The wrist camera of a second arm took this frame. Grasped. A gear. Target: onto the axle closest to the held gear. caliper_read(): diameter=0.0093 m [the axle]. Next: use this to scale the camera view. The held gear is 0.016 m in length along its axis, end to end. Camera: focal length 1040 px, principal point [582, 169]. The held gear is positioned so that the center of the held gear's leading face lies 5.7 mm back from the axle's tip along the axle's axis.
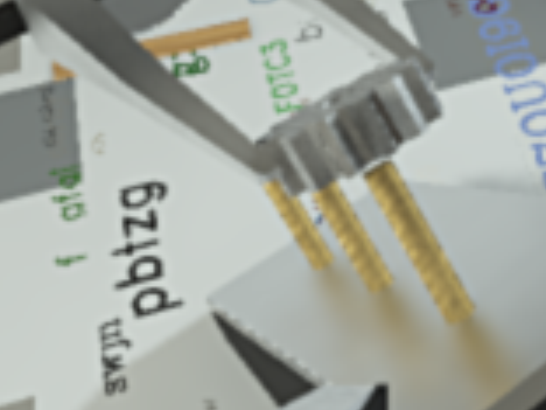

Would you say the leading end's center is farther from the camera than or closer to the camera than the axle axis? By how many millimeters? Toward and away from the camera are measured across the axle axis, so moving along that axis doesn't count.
Unclear from this view: probably between 14.0 mm closer and 6.0 mm farther. A closer look or another angle would help.
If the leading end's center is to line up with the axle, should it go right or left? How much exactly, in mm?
right, 0.3 mm
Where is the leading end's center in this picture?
[366, 150]
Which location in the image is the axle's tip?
[377, 168]
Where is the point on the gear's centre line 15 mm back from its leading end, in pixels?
[338, 102]
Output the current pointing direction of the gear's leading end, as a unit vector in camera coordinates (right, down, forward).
[0.44, 0.85, 0.29]
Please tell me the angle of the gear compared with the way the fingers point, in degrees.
50.8°
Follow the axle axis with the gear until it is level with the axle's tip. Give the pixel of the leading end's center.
[376, 168]
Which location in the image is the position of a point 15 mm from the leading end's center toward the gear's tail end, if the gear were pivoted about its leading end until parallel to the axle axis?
[338, 102]
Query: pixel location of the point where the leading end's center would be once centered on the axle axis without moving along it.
[367, 150]
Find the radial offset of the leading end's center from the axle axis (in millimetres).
0.3 mm
